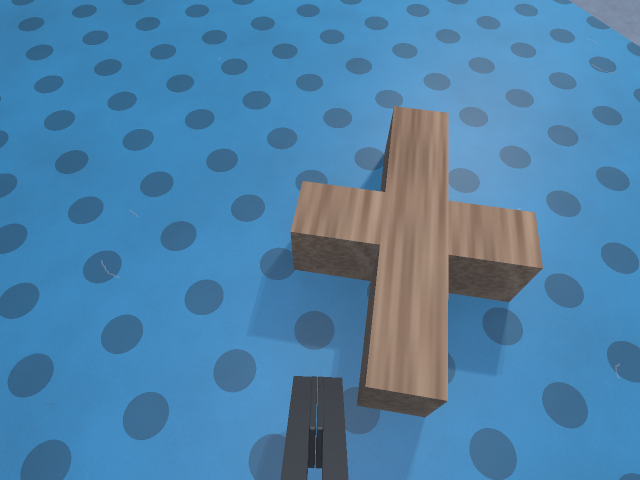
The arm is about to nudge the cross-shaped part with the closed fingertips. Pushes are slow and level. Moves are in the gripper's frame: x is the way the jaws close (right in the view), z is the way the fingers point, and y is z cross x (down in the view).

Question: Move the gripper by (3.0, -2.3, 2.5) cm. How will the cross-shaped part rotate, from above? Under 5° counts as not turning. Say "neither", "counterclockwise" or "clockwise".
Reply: counterclockwise

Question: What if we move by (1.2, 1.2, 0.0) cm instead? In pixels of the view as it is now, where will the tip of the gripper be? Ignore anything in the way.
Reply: (348, 423)

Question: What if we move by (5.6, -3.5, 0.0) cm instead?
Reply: (483, 312)

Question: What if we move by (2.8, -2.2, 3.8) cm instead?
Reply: (383, 297)
